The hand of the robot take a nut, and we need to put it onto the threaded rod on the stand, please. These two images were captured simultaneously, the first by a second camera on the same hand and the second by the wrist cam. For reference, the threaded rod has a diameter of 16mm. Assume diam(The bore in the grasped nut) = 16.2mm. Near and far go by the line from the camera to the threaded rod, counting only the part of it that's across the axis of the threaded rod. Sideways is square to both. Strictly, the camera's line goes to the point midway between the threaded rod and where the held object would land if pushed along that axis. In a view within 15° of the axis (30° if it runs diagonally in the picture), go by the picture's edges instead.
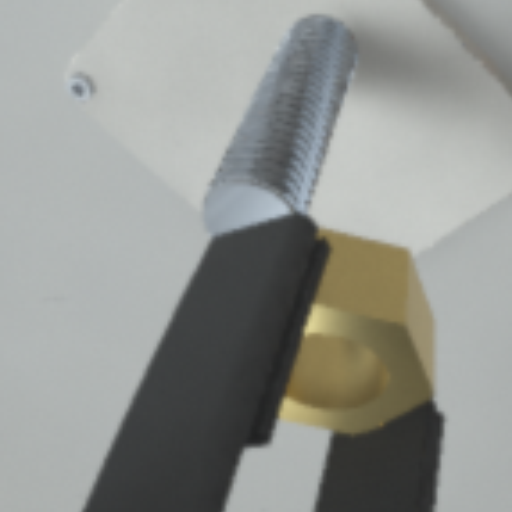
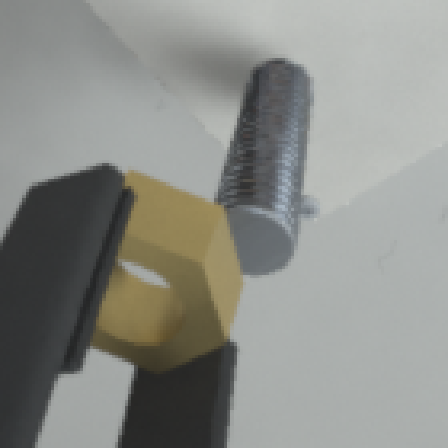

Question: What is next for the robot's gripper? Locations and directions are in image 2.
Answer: Tilt the nut's tail end 4° right, pivoting on its leading end. Shift the nut 14.5 mm right and 2.0 mm to the far side. Then push it straight on.
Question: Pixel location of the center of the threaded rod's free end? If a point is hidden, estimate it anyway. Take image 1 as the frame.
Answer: [249, 223]
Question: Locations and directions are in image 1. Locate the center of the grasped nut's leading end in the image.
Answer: [334, 297]
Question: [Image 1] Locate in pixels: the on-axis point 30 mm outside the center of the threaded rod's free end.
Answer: [193, 380]
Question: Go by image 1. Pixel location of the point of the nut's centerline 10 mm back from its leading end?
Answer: [327, 352]
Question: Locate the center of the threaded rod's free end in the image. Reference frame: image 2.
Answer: [249, 245]
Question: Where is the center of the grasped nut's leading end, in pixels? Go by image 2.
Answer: [156, 247]
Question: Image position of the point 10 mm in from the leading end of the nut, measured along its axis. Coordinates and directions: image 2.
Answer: [137, 288]
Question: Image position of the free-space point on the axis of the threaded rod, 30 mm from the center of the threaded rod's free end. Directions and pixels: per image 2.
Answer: [223, 384]
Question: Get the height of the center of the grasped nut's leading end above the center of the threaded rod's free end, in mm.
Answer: 8.7 mm
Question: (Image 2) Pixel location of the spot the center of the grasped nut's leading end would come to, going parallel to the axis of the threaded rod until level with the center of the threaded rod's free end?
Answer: [168, 213]
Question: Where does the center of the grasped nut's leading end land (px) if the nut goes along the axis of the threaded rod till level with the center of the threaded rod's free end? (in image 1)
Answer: [343, 256]
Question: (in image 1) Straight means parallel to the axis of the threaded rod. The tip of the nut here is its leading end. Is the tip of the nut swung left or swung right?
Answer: It's swung left.
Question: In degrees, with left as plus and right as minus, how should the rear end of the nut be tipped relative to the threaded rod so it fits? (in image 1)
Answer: +4°
